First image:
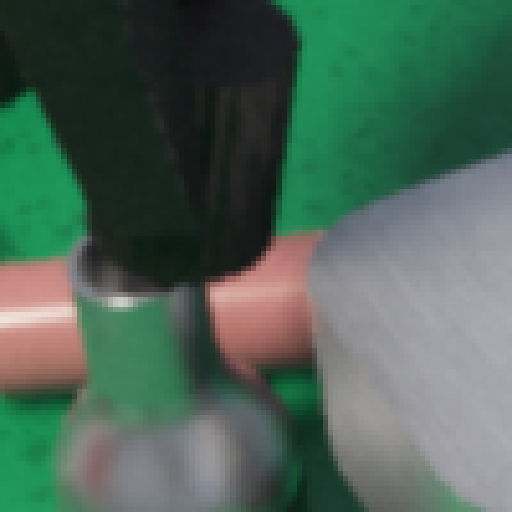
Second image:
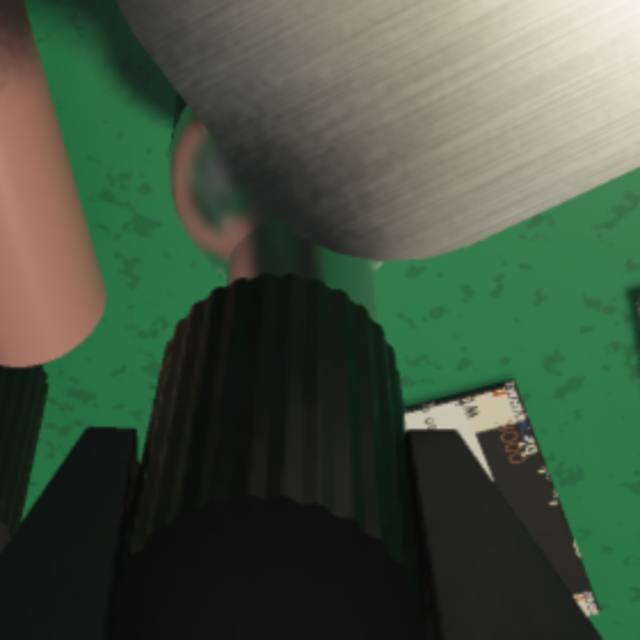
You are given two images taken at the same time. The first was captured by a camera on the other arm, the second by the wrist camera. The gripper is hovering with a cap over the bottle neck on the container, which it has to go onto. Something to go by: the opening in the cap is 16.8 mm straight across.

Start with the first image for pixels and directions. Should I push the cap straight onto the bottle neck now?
No. Tilt the cap's back end 13 degrees left, pivoting on its leading end. Shift the cap 6.0 mm left and 0.6 mm to the near side. Then guide it straight on.
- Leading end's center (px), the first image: (179, 225)
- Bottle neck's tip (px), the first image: (132, 256)
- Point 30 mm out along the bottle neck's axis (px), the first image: (86, 45)
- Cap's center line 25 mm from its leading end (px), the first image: (198, 47)
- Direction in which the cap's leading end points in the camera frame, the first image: [-0.16, 0.76, 0.63]
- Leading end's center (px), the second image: (279, 384)
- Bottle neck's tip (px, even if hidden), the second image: (304, 403)
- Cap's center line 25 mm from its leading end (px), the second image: (268, 612)
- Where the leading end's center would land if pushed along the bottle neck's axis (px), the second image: (279, 360)
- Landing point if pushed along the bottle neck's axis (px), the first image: (183, 243)
